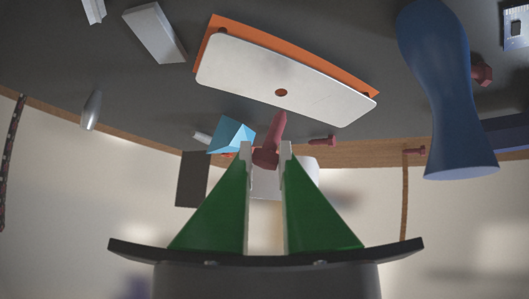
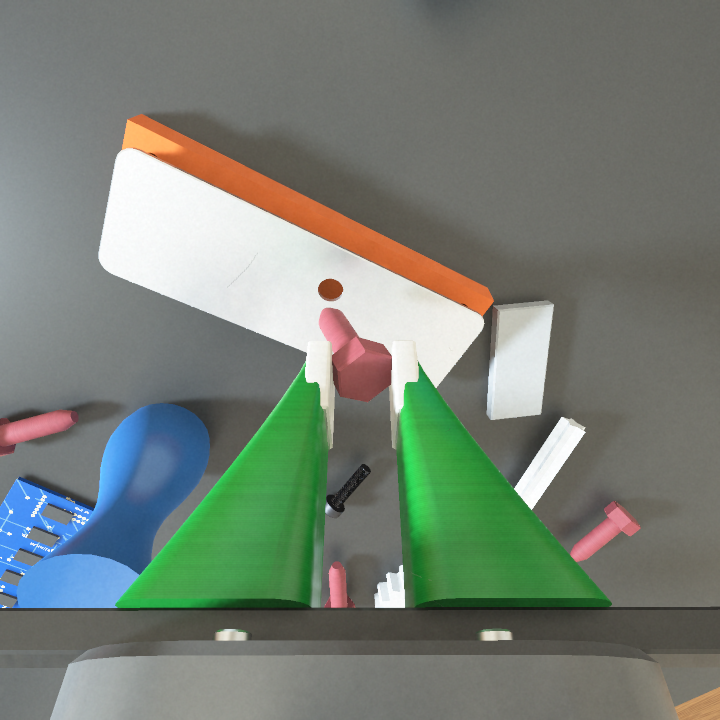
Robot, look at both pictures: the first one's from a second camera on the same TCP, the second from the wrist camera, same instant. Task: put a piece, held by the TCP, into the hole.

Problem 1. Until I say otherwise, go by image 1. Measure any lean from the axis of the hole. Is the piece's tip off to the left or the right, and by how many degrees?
The right, 19°
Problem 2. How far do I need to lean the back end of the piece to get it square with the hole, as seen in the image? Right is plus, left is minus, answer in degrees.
19°
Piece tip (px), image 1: [282, 112]
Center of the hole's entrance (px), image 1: [281, 92]
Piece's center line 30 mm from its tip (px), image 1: [265, 159]
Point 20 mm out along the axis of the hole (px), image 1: [282, 120]
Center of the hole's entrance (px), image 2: [330, 290]
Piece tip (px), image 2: [327, 314]
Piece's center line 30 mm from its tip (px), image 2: [362, 370]
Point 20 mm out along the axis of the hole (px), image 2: [326, 324]
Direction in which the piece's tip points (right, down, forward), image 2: [-0.32, -0.52, 0.79]
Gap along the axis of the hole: 14.6 mm
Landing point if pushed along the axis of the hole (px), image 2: [330, 290]
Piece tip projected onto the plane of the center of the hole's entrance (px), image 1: [281, 92]
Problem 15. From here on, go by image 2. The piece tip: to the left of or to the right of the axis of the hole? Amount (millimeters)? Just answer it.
Left, 0.1 mm
